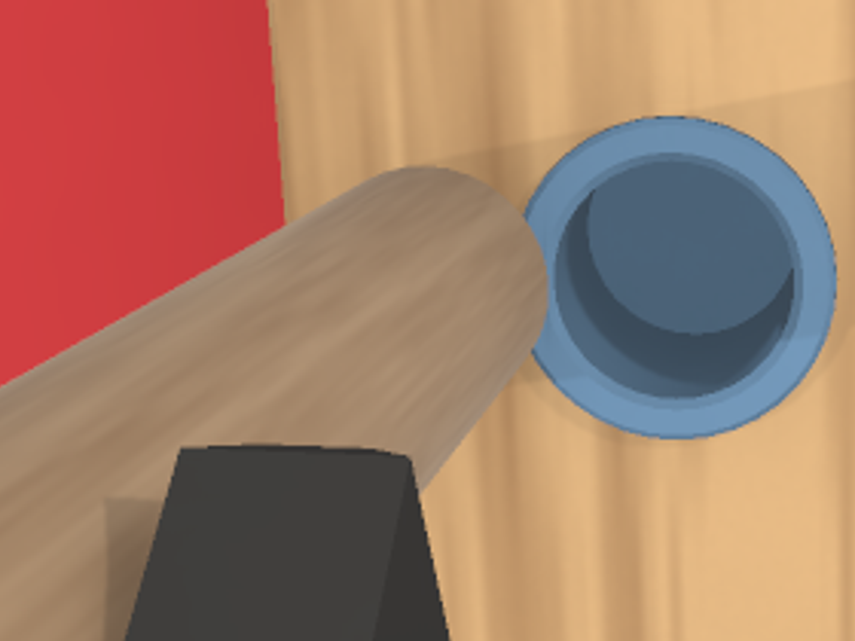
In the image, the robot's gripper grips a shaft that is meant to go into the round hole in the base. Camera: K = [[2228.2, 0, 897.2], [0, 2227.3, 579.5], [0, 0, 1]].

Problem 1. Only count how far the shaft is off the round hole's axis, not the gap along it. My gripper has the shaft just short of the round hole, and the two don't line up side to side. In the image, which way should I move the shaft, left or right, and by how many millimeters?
Right, 15 mm
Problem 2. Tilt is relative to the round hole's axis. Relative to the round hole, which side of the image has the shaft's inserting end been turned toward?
Right
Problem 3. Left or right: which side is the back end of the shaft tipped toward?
Left
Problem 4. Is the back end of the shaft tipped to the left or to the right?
left
